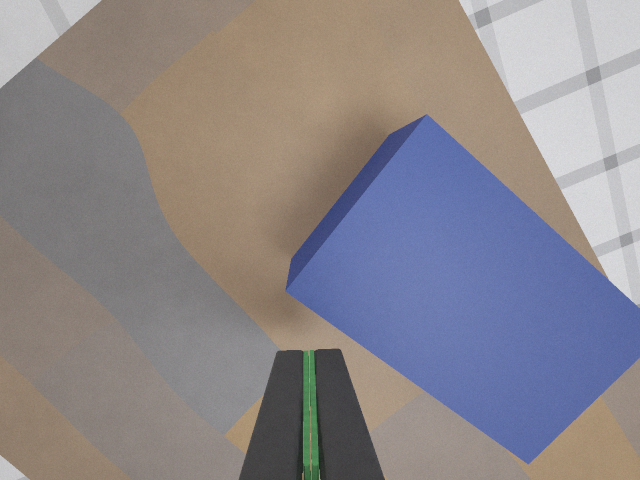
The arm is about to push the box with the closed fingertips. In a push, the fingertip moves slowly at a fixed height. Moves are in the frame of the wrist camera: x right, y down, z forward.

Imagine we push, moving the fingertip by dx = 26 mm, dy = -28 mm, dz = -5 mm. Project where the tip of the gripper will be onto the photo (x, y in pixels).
[388, 295]

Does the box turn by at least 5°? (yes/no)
yes
